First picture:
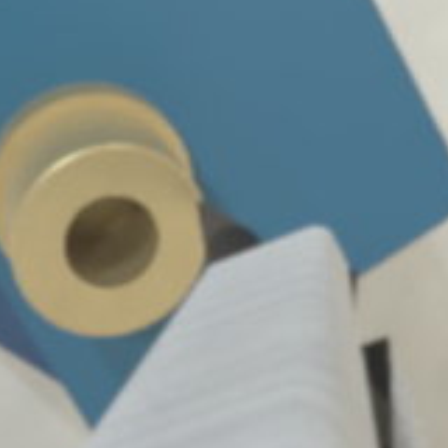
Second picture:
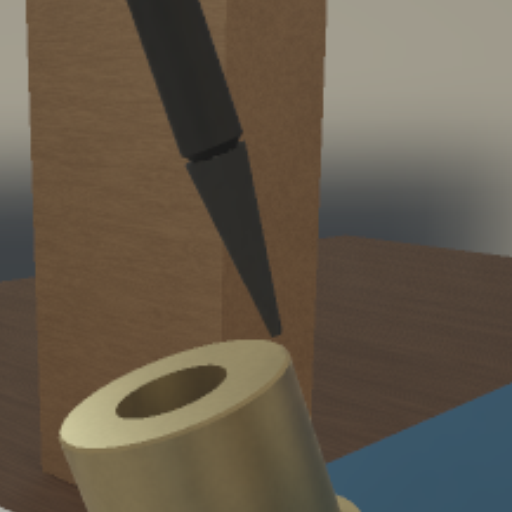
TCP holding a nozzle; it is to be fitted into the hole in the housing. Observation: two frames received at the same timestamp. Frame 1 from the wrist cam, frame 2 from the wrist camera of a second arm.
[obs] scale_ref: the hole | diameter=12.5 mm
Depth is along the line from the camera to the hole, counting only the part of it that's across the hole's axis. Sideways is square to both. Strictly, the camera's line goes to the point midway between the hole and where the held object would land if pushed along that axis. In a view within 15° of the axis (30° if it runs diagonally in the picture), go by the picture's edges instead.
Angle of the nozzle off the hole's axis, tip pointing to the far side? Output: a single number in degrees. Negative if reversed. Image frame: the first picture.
3.0

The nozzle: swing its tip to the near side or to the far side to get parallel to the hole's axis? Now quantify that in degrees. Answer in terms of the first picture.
3.0 degrees to the near side

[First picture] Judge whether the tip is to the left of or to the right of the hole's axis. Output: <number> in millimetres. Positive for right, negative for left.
12.3

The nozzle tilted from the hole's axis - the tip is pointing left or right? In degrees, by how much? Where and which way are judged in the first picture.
0.1 degrees right
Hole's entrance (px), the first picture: [112, 241]
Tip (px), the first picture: [201, 205]
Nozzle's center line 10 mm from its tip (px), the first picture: [216, 227]
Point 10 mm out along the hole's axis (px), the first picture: [123, 270]
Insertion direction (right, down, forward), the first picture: [-0.27, -0.10, 0.96]
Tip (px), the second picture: [276, 334]
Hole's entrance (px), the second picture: [170, 391]
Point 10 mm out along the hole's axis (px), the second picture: [138, 304]
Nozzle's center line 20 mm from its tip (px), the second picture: [213, 149]
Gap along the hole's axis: 1.6 mm
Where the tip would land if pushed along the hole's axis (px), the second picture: [281, 348]
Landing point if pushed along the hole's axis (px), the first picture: [198, 201]

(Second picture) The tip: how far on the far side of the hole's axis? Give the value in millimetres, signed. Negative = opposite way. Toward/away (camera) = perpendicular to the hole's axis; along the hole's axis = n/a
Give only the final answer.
0.9

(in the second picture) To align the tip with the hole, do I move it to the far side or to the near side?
Near side
